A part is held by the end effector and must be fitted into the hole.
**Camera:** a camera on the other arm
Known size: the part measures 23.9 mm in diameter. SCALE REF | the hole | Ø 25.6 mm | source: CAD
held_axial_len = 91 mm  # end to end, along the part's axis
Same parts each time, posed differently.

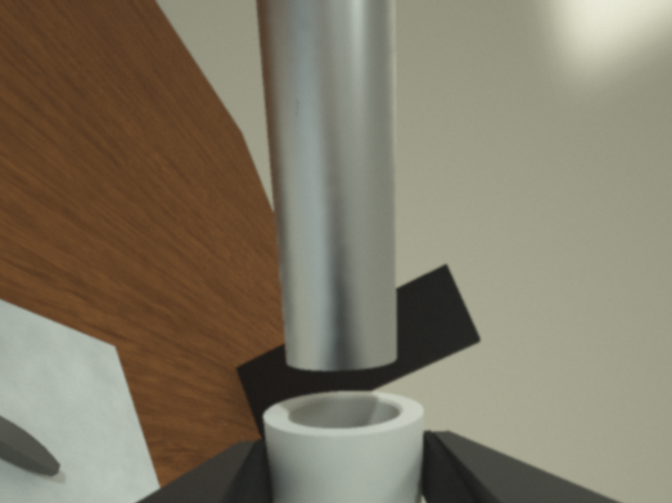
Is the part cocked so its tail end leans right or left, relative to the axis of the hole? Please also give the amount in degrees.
0 deg
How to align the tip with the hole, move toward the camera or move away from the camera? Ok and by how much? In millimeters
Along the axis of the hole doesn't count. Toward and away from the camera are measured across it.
0.0 mm

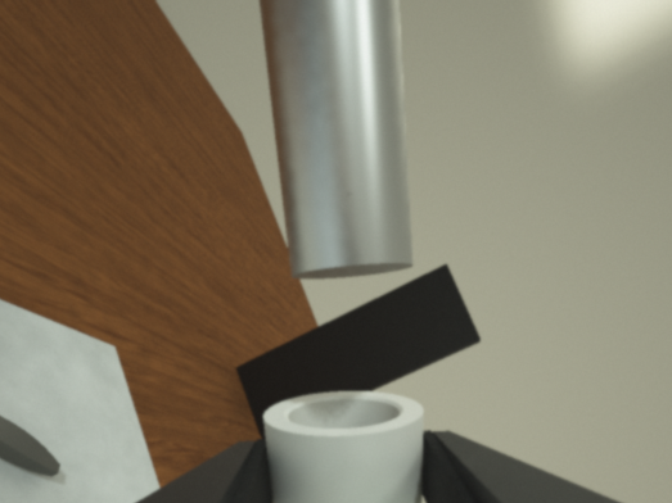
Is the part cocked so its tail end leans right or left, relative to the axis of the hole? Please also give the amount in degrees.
Left, 3 deg
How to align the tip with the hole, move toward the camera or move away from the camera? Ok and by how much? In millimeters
Away, 4.8 mm

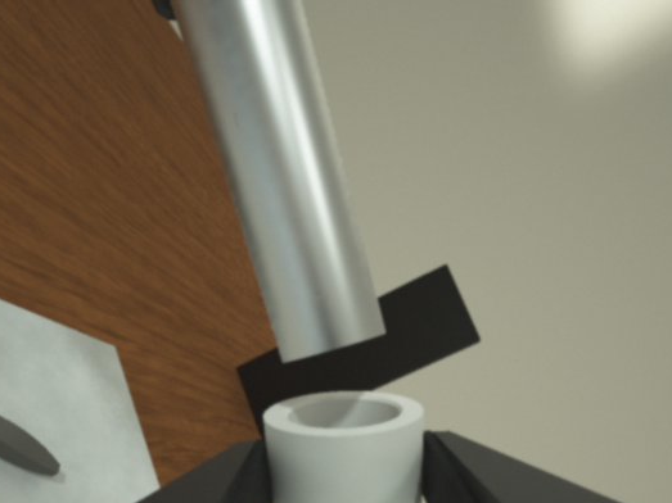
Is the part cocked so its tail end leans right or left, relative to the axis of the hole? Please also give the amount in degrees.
Left, 13 deg
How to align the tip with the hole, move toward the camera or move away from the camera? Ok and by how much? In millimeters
Toward, 3.4 mm

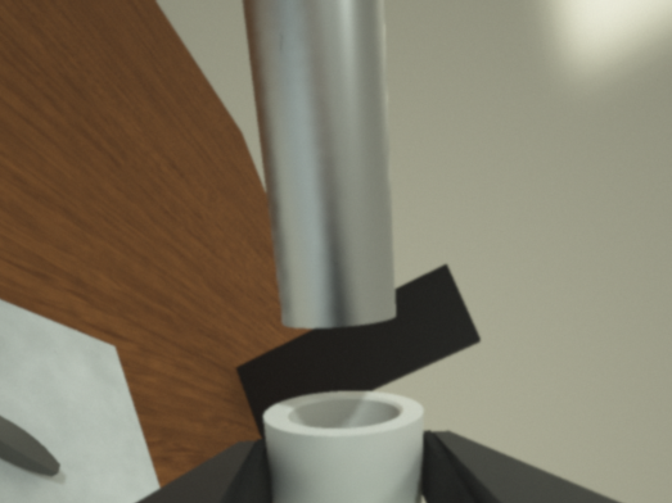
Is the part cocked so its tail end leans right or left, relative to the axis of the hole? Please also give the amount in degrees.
Left, 2 deg
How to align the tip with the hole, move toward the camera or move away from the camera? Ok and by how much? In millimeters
Away, 0.6 mm

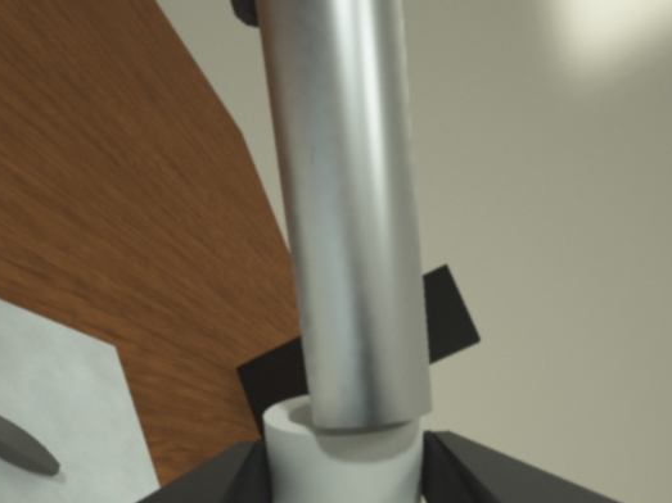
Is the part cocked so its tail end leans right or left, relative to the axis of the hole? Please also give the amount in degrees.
Left, 5 deg
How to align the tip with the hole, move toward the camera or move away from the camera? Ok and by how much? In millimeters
Away, 13.9 mm
